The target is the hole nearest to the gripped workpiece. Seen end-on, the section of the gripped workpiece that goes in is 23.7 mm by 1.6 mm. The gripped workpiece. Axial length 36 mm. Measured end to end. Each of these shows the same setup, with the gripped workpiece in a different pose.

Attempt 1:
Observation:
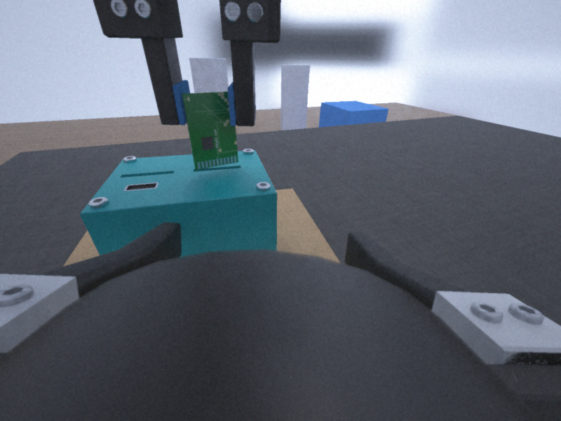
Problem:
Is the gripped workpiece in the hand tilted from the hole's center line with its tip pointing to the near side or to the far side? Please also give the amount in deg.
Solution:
Near side, 0.1°

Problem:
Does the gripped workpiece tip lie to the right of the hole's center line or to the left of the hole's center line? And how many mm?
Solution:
Right, 0.1 mm
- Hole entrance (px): [217, 168]

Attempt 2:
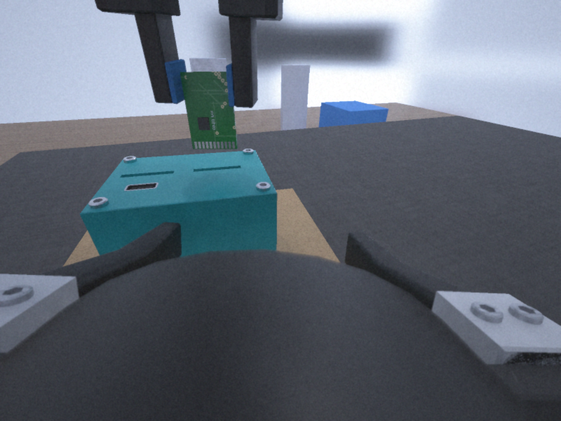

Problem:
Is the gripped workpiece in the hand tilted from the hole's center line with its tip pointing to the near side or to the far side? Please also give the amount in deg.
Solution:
Near side, 4.1°

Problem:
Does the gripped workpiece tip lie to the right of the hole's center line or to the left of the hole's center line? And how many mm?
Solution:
Right, 0.1 mm
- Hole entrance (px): [217, 168]

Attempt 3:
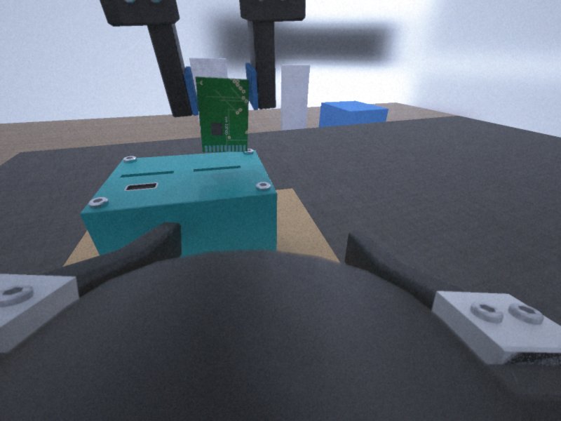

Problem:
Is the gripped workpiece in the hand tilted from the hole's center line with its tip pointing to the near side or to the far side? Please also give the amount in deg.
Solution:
Far side, 8.9°

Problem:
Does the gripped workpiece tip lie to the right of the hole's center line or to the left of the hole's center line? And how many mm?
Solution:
Right, 5.2 mm
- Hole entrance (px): [217, 168]

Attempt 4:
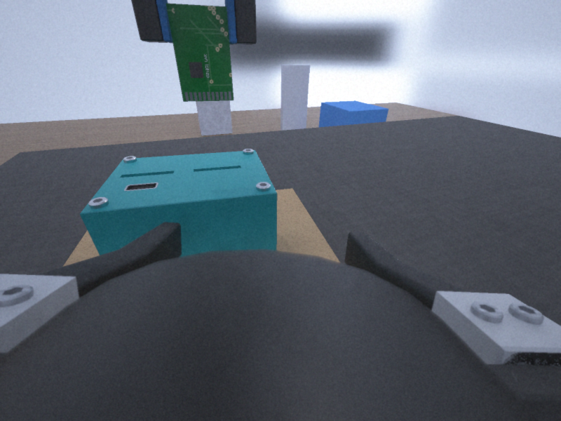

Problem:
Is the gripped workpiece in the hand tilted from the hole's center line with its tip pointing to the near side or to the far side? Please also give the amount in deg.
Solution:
0.0°

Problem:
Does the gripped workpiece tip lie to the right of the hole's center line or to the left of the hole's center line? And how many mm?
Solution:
0.0 mm
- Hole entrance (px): [217, 168]

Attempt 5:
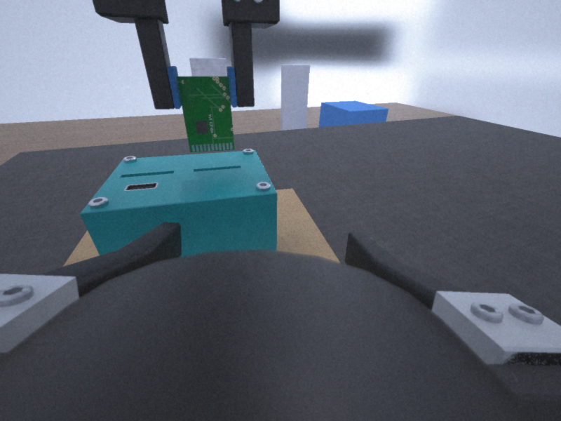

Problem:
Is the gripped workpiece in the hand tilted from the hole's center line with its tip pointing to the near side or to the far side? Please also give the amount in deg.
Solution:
0.0°

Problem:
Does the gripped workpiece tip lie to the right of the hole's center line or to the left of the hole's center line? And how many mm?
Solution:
Left, 1.3 mm
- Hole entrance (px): [217, 168]

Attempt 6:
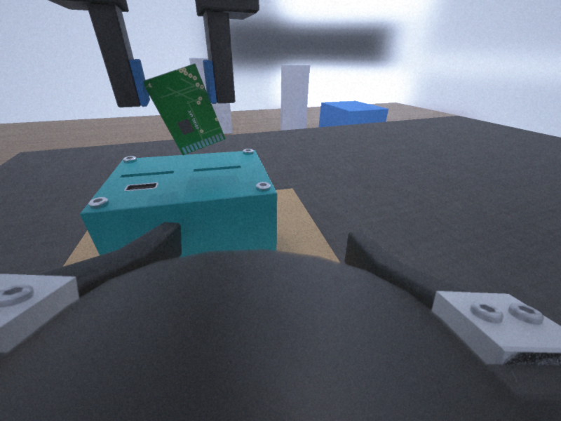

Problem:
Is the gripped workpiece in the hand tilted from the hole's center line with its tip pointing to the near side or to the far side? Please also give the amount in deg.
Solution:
Far side, 6.7°

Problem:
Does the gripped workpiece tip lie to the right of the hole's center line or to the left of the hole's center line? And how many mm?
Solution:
Left, 5.3 mm
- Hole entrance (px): [217, 168]

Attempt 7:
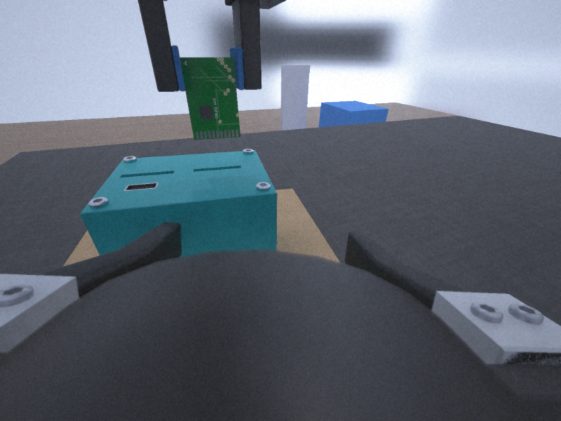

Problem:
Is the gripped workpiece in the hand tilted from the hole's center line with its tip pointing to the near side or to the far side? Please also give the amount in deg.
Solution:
Near side, 1.8°

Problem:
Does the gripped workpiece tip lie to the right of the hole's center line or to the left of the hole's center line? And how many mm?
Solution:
Right, 2.0 mm
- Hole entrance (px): [217, 168]

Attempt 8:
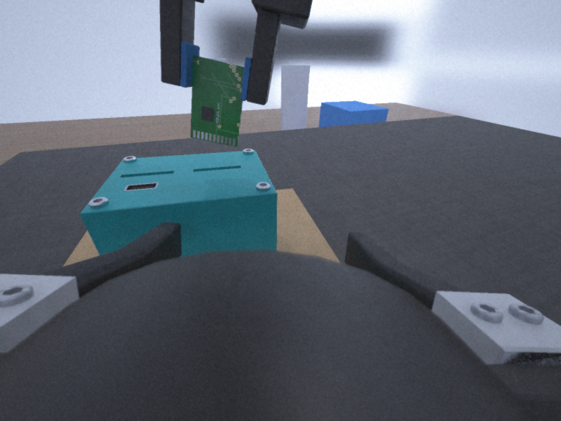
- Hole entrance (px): [217, 168]
